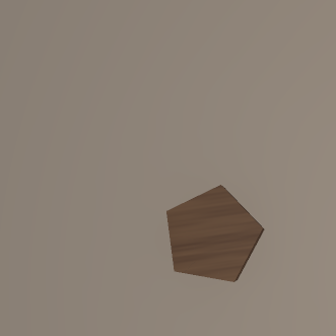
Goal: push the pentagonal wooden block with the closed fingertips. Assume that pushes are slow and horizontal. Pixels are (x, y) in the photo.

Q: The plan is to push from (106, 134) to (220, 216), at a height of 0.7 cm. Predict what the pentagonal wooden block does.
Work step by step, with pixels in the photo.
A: In the photo, it goes mostly right.
The center of mass is at (214, 235).
The push's line passes above the center of mass.
Pushing right, above the center of mass, turns it clockwise.
Answer: It slides, and turns clockwise by about 35° (seen from above).
